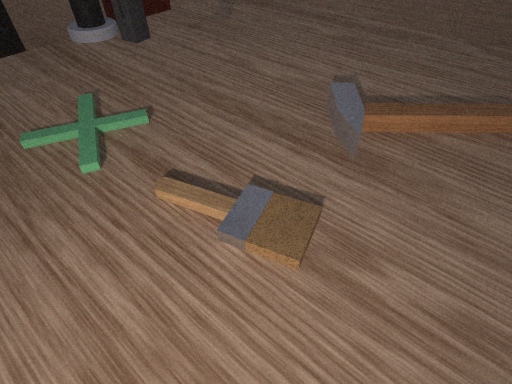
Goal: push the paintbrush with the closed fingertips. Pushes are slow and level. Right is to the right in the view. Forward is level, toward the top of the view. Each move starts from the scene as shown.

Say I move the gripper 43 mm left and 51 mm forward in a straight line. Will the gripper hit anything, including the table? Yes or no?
No

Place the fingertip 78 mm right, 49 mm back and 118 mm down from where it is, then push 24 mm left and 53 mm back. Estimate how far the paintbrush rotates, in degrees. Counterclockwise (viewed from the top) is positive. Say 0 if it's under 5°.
31

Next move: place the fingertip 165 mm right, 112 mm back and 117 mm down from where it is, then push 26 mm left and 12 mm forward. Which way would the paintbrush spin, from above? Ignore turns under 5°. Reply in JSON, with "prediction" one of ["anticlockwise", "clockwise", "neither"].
{"prediction": "neither"}

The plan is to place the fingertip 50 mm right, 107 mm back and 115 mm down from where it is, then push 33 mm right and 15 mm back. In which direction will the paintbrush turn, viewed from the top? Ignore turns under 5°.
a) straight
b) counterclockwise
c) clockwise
b

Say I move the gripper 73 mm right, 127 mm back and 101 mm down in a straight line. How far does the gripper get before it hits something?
All the way

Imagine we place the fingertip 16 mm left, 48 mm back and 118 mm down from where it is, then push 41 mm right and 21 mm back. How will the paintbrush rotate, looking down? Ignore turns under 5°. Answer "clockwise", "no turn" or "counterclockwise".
no turn

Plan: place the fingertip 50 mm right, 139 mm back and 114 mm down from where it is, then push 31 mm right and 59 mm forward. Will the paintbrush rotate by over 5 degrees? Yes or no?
Yes

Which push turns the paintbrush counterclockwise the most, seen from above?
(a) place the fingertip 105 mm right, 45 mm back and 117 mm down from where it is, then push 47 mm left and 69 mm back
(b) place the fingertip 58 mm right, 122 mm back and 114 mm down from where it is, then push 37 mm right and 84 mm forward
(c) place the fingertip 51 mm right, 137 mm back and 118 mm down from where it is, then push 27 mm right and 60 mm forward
(a)

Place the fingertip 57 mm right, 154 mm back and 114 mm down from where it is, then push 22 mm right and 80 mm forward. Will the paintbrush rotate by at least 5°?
Yes.

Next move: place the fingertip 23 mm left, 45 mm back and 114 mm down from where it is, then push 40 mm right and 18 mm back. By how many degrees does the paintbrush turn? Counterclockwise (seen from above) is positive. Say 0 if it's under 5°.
0

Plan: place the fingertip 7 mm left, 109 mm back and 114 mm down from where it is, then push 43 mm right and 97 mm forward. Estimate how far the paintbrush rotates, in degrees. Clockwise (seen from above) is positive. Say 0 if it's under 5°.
36

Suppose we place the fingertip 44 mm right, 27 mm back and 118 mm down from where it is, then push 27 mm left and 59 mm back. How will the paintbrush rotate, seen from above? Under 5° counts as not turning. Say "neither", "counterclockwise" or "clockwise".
counterclockwise

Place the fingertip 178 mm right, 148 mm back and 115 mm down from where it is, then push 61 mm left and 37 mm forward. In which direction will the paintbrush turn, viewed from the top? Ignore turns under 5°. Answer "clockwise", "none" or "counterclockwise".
none

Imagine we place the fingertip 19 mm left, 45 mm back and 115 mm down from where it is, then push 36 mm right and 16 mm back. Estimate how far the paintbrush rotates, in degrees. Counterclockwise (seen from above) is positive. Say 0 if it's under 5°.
0
